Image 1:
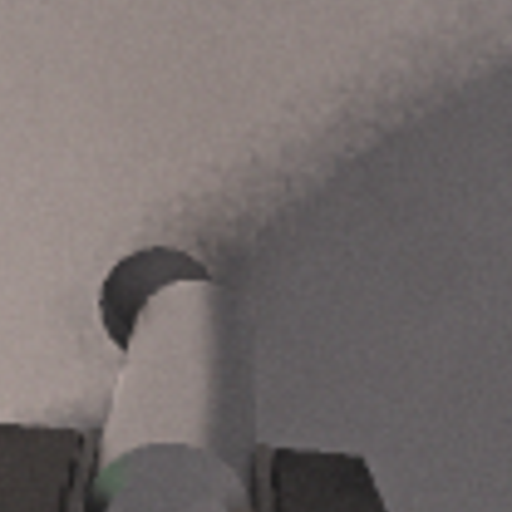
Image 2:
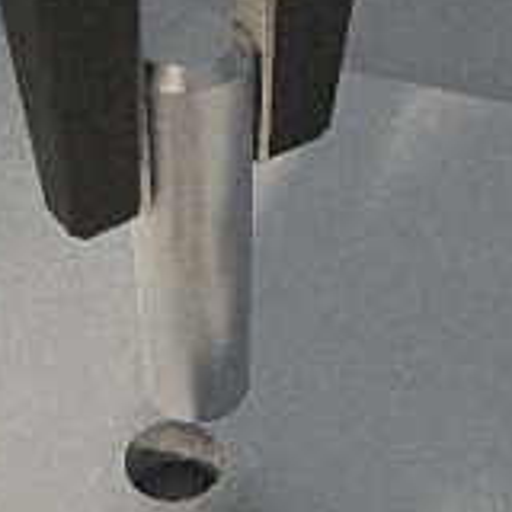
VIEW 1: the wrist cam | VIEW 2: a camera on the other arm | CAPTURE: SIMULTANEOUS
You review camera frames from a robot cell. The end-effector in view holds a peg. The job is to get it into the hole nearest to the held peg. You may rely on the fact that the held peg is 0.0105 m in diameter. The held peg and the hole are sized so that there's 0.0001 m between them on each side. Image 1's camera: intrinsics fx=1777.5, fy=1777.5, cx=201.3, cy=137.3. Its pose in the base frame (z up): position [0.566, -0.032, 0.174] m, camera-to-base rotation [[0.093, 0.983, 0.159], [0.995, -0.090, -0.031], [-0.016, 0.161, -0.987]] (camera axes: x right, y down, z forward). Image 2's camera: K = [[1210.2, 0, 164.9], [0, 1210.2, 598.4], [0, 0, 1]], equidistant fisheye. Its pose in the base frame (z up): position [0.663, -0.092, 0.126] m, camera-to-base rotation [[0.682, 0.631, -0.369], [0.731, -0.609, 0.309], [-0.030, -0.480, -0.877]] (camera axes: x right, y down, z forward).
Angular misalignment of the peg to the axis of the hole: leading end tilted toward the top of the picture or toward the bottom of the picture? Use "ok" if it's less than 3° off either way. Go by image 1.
ok
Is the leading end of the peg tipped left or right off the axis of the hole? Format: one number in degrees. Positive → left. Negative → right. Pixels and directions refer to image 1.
-1
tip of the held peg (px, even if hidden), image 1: [195, 336]
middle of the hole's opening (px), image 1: [159, 305]
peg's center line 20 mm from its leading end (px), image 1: [184, 409]
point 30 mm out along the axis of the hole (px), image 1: [142, 409]
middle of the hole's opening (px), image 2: [173, 460]
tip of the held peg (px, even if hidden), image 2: [198, 389]
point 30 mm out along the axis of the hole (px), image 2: [165, 265]
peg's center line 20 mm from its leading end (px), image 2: [193, 253]
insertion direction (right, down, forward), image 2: [0.03, 0.48, 0.88]
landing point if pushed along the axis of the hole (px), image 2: [199, 445]
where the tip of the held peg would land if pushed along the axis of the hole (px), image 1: [197, 307]
